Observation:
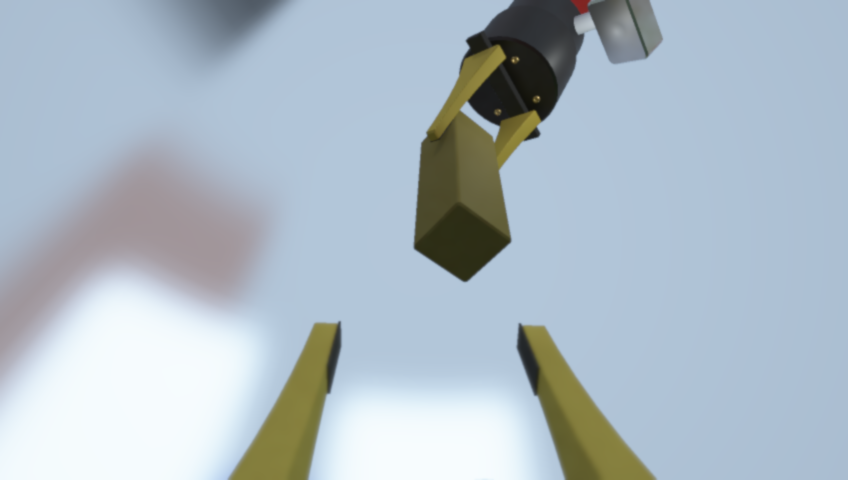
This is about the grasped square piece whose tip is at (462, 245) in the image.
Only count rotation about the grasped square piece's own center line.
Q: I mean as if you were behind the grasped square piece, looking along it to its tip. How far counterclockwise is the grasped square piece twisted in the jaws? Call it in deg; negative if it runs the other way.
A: -19
